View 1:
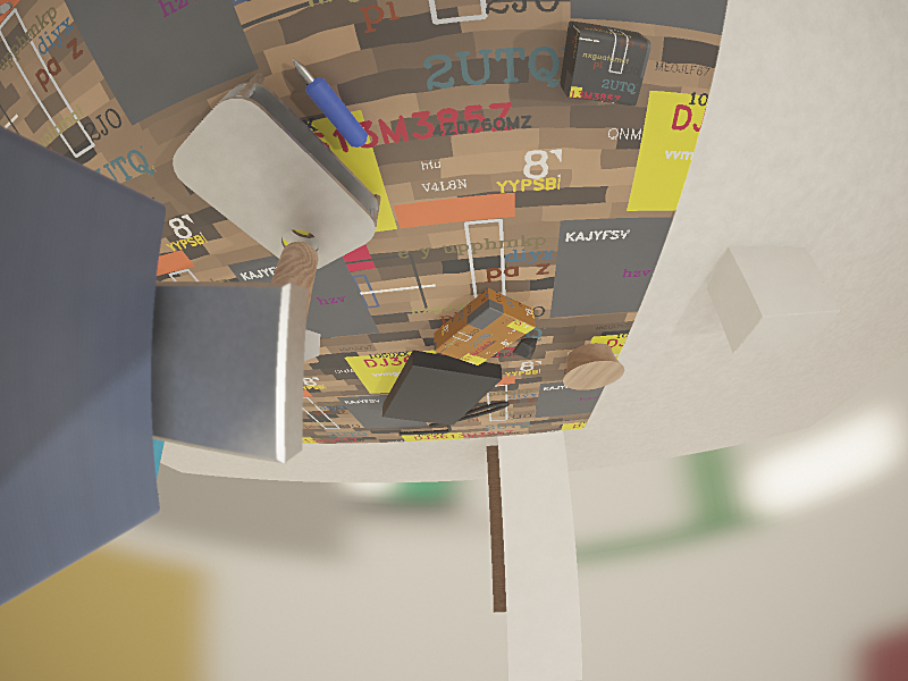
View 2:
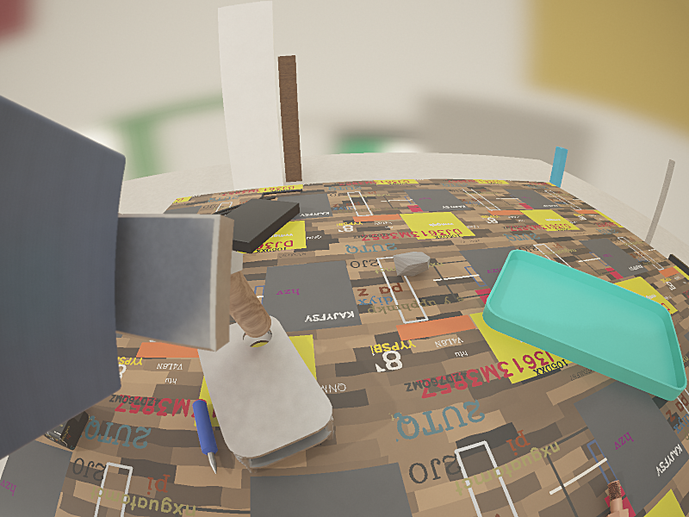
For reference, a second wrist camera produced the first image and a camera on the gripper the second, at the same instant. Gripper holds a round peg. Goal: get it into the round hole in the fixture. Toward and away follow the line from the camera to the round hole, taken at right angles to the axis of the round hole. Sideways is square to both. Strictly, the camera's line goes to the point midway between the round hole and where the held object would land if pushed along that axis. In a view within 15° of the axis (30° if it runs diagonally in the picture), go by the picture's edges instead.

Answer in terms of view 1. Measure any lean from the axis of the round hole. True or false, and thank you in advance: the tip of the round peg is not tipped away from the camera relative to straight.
False
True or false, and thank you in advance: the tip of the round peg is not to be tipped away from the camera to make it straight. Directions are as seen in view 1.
True
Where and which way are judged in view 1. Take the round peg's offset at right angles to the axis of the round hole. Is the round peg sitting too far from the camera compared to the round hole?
Yes
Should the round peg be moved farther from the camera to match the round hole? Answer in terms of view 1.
No
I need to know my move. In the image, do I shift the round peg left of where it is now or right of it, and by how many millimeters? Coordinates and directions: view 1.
Left of it, 2 mm
